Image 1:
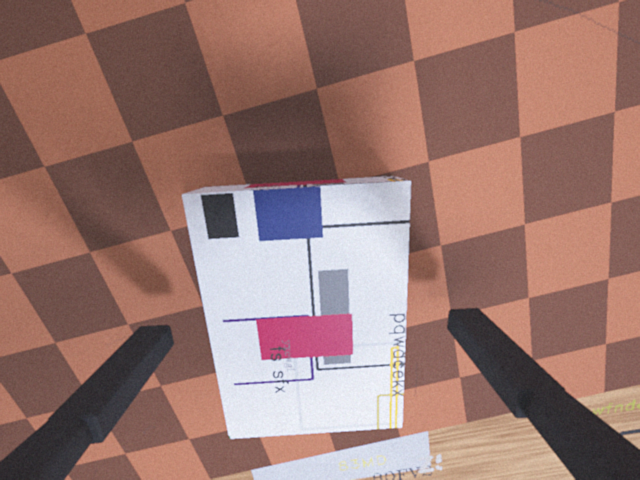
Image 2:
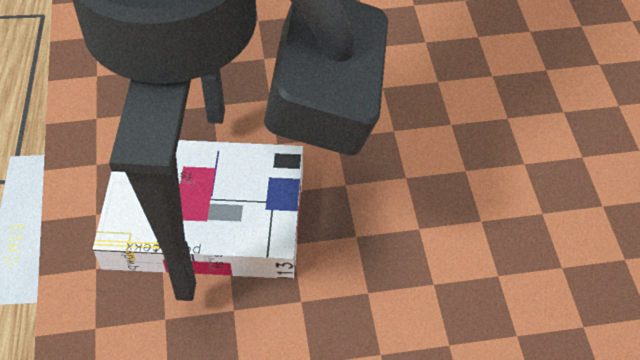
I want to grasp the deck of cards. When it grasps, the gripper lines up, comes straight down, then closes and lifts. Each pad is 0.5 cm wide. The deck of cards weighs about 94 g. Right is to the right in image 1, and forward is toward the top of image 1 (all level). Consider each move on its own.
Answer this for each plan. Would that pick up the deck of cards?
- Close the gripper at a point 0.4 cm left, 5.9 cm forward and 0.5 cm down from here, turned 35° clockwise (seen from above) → No.
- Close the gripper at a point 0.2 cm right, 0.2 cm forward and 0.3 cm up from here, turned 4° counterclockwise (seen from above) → No.
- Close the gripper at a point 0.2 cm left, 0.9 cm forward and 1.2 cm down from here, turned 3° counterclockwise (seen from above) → Yes.
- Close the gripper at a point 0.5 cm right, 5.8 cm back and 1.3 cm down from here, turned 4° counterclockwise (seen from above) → No.
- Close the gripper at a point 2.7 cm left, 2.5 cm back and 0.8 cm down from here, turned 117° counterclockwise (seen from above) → No.
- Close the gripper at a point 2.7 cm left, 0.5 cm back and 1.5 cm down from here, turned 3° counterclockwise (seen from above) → No.
